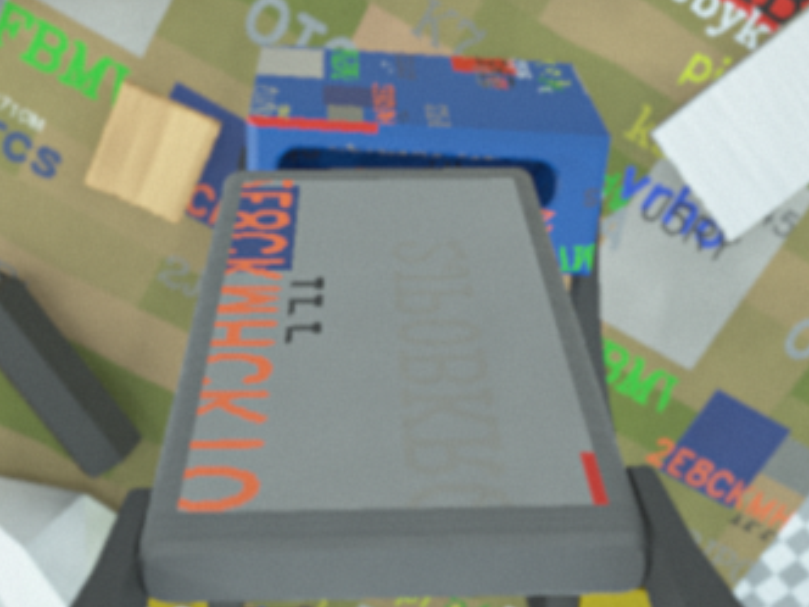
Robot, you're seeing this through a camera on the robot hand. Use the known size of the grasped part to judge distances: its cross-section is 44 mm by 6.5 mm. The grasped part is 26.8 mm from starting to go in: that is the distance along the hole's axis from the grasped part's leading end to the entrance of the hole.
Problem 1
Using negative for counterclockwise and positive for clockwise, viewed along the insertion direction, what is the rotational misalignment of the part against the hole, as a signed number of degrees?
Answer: -4°

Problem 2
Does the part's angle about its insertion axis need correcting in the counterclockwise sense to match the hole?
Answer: No.

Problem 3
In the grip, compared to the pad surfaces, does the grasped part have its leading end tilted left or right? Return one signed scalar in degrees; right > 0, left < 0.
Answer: 0

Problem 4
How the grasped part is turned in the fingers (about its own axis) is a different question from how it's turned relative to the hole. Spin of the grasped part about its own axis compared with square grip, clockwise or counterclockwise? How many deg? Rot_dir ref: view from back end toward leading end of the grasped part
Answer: 2° clockwise

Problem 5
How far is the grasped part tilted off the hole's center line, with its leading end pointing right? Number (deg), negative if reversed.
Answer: 0

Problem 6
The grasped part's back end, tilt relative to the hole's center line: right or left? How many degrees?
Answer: 0°

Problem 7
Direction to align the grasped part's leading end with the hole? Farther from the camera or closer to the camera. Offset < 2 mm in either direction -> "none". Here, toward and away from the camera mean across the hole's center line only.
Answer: farther

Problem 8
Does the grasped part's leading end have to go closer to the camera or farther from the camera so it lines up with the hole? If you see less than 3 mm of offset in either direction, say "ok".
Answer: farther
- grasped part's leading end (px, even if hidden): x=378, y=189
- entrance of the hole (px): x=417, y=181
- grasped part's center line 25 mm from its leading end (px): x=381, y=259
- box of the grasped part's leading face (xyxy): [230, 171, 524, 207]
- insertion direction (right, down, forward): [-0.04, -0.51, 0.86]
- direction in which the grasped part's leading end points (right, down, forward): [-0.04, -0.51, 0.86]
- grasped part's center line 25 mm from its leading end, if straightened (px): x=382, y=259
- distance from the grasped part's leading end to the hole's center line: 11.2 mm
